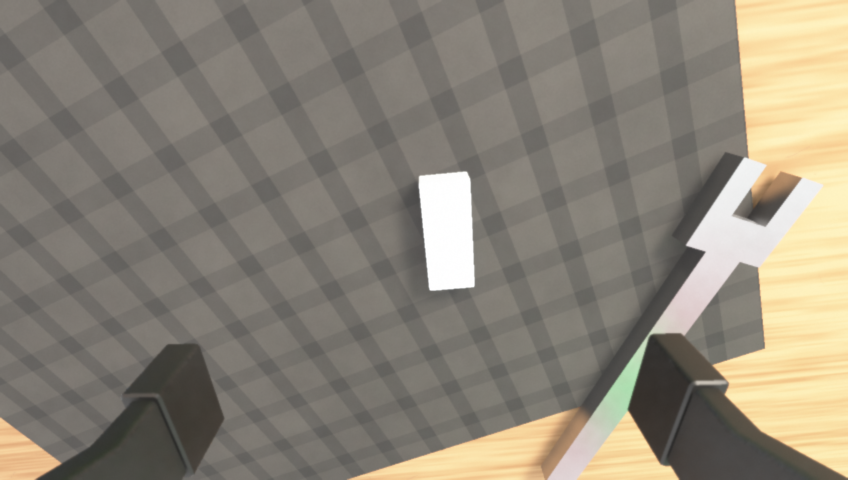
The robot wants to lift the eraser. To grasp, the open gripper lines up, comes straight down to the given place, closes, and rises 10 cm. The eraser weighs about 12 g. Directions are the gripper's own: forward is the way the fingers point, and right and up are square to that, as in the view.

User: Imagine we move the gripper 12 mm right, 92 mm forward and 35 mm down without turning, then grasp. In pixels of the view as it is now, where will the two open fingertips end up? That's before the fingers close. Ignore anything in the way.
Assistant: (341, 297) and (552, 292)

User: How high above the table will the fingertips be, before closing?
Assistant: 8 mm

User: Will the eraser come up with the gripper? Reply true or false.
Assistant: true
